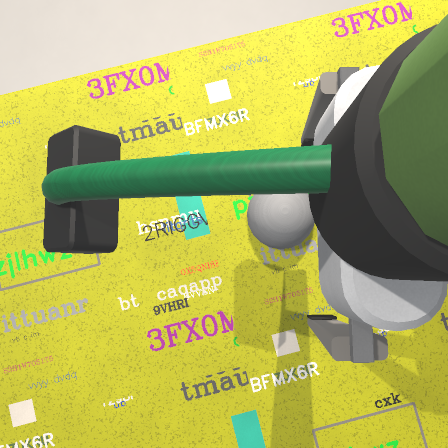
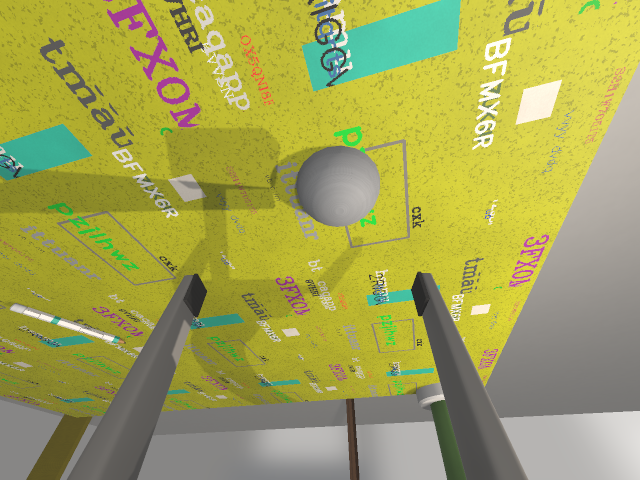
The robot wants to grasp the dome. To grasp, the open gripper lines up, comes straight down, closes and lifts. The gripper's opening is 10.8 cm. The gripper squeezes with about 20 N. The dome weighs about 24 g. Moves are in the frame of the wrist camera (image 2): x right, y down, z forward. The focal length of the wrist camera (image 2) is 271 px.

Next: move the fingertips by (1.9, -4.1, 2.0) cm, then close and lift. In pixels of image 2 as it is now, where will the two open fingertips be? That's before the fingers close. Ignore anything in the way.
(250, 206) and (435, 204)

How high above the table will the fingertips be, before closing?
2.2 cm

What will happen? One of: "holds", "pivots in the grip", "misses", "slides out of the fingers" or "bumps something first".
slides out of the fingers
